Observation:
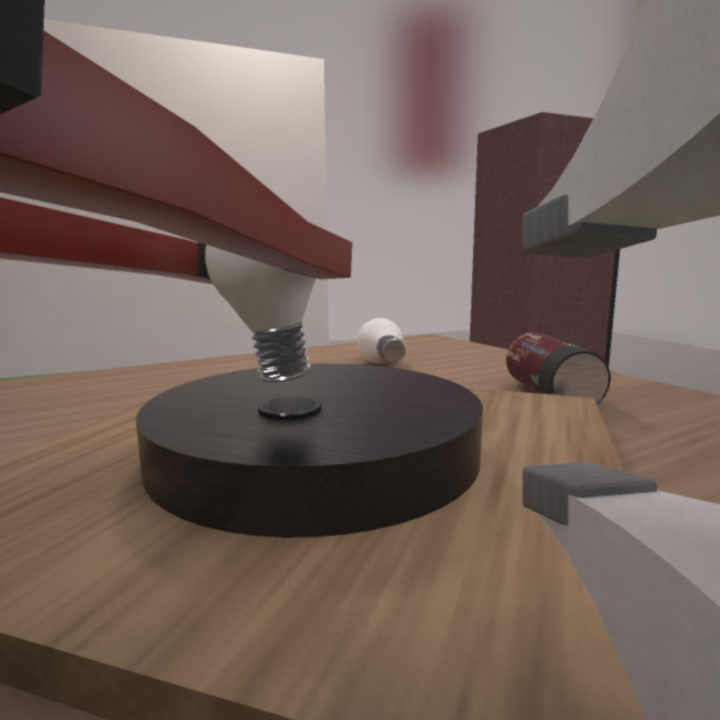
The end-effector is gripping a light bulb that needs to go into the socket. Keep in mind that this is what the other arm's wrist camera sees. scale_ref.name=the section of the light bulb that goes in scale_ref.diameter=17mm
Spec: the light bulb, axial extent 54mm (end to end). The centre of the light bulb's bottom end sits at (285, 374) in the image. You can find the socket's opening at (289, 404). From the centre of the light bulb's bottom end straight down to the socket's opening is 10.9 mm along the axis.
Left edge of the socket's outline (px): (261, 405)
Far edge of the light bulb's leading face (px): (285, 367)
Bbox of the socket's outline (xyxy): [261, 396, 317, 412]
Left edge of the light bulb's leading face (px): (261, 378)
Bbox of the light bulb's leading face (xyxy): [262, 366, 308, 382]
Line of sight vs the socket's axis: 73.3 degrees
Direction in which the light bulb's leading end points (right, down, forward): [0.14, 0.95, 0.28]
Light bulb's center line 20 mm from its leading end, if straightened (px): (283, 312)
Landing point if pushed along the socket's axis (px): (286, 406)

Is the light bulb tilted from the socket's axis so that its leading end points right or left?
Right

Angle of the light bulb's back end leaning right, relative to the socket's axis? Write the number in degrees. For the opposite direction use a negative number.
-8.1

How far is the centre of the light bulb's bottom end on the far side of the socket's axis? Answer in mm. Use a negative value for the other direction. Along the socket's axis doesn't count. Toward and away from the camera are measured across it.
-1.9

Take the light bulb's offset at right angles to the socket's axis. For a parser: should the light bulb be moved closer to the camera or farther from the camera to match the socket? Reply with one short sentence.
It should be moved farther from the camera.

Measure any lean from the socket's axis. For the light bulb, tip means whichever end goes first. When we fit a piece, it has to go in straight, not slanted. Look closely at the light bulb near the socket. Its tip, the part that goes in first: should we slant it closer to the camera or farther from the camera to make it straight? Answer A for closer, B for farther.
A

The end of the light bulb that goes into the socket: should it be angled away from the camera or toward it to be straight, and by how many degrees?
Toward the camera, 3.3°
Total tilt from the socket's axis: 8.8 degrees
